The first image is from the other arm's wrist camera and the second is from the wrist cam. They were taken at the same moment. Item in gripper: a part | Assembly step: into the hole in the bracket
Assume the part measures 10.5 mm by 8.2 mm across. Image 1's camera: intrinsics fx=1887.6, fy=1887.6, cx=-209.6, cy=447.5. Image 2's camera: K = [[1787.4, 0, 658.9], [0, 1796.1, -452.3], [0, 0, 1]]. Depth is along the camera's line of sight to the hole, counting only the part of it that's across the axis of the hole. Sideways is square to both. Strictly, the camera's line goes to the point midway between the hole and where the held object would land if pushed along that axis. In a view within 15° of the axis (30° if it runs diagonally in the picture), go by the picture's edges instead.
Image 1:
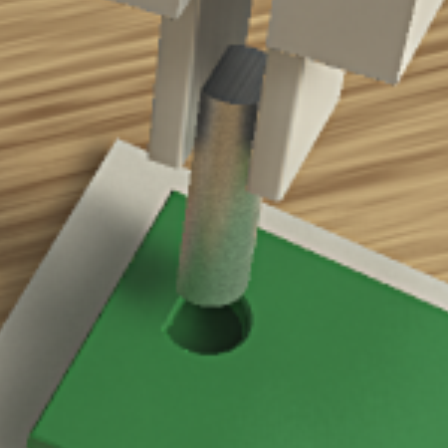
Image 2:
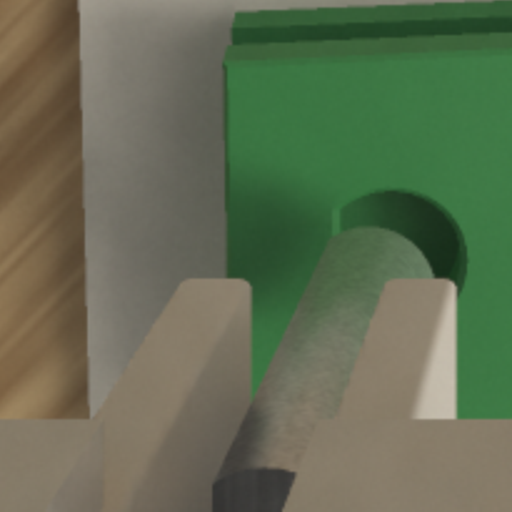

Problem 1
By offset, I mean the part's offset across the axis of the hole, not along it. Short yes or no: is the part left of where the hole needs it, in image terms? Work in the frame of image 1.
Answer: Yes

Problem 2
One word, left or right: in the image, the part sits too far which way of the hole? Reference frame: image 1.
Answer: left

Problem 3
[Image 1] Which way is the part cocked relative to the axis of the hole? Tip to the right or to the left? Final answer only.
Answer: Right

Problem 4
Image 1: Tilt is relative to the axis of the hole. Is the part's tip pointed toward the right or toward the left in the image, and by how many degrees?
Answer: Toward the right, 7°

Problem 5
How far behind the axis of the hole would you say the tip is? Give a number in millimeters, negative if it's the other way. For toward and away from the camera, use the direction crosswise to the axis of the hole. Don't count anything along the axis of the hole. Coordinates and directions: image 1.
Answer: 1

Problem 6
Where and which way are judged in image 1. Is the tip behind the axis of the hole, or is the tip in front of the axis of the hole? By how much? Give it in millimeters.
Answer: Behind, 1 mm

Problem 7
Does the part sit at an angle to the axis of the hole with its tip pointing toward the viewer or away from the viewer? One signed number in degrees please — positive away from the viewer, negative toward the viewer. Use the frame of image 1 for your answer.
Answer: -7

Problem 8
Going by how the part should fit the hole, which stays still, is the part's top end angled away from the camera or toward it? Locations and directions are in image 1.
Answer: The top end is angled 7 degrees away from the camera.
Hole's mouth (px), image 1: [204, 314]
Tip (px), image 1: [208, 277]
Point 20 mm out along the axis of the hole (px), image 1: [234, 231]
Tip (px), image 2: [368, 295]
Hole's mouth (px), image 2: [386, 265]
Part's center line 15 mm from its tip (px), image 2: [332, 386]
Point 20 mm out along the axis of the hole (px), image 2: [384, 406]
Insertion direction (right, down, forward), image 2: [-0.14, -0.10, 0.99]
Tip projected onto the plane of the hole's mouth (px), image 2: [369, 252]
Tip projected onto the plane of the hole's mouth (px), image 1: [199, 304]

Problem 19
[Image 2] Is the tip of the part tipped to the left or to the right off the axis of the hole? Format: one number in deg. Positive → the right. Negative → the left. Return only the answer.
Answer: 8

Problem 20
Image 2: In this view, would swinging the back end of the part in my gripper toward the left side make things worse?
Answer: Yes
